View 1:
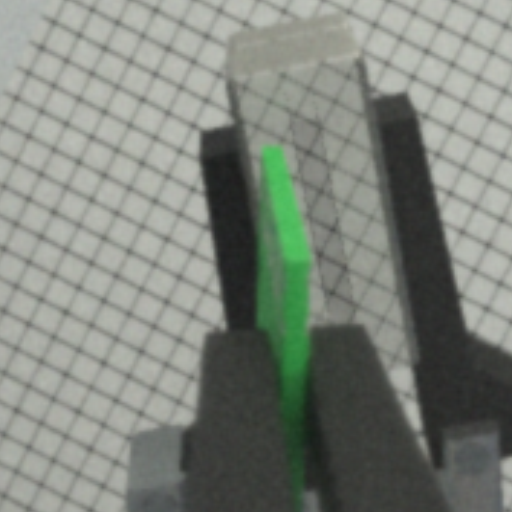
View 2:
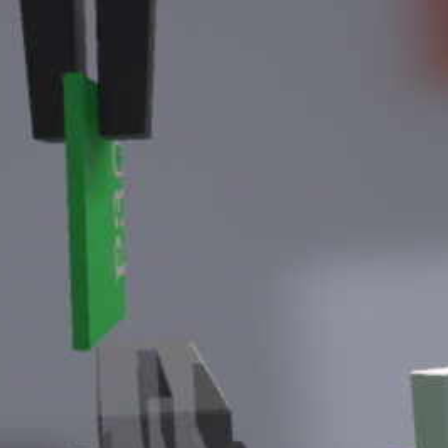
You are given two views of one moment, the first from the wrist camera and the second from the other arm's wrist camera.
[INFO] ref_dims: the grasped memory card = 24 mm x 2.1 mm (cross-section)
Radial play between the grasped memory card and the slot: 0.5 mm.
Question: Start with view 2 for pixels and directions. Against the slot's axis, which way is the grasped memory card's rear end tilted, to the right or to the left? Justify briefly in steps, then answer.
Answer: Leading end at (102, 332)
30 mm back along its center line: (95, 102)
If it were straight, that would be at (86, 102)
The difference has a component of 9.3 px to the right
At about 7.82 px/mm, that's 9.3 / 7.82 = 1.2 mm
Its rear end leans asin(1.2 / 30) = 2° that way, so its leading end points to the left
=> Right
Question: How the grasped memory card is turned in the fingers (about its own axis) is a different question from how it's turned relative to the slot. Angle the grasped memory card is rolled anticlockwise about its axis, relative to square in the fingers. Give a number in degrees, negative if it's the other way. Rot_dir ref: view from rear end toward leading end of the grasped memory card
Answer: -4
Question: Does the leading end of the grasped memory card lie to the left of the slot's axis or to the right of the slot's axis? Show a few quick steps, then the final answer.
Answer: Leading end at (102, 332), slot at (152, 371)
Gap along the axis ≈ 5.8 mm
Pushed straight in, it lands at (105, 373)
Its miss has a component of 47.2 px to the left
Scale that way ≈ 7.4 px/mm
Offset = 47.2 / 7.4 = 6.4 mm
=> Left
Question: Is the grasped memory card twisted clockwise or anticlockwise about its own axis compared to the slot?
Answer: Clockwise
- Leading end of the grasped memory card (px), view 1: (268, 255)
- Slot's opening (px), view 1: (325, 227)
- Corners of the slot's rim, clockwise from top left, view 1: (290, 122), (318, 117), (358, 328), (331, 333)
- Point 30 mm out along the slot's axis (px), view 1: (348, 352)
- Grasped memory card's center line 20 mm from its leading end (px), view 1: (282, 335)
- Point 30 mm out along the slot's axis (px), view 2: (138, 144)
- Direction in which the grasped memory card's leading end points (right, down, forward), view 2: [0.03, 0.99, 0.15]
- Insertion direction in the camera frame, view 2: [0.07, 0.98, 0.17]
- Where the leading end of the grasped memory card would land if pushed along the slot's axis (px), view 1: (267, 235)
